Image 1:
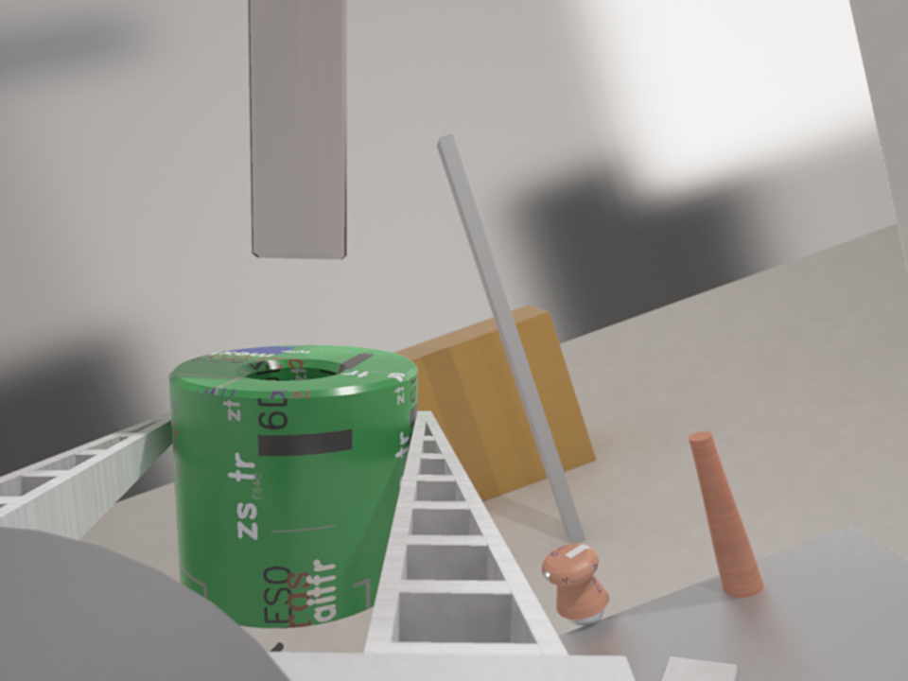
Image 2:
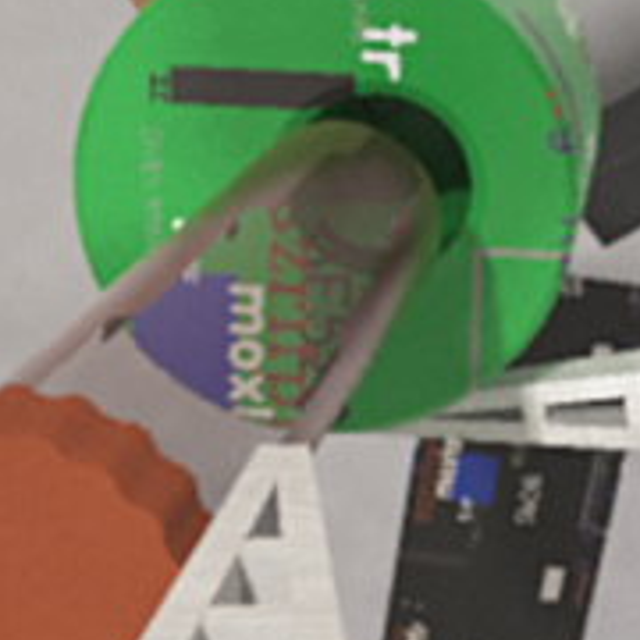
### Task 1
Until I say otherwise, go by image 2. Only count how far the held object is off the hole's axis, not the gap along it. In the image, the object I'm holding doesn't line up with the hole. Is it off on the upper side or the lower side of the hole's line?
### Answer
upper
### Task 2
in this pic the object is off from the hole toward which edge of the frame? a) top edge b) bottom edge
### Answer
a
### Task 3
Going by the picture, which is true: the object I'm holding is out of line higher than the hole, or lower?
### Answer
higher
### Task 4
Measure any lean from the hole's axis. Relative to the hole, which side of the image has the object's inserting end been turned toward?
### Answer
Right
